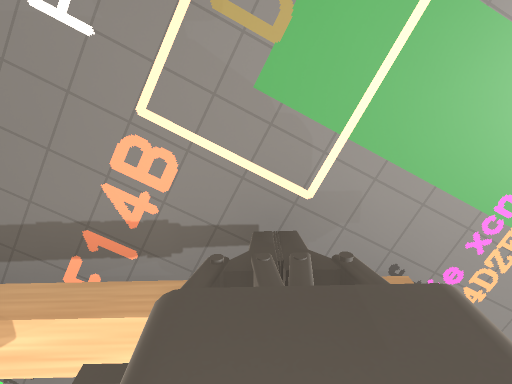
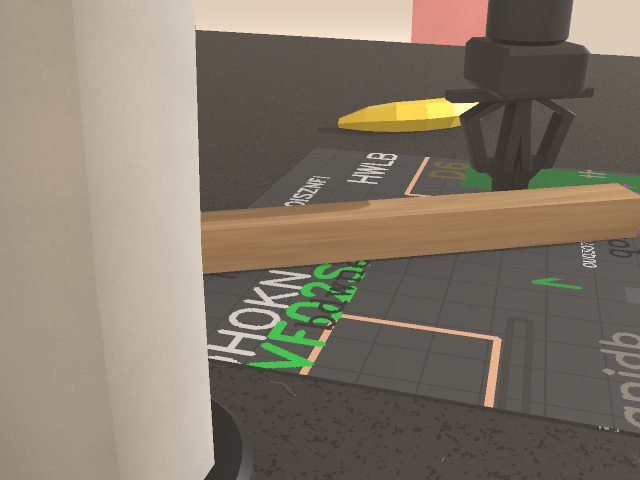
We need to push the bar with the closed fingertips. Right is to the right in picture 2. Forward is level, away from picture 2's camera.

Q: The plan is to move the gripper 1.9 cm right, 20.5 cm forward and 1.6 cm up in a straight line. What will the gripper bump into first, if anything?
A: Nothing
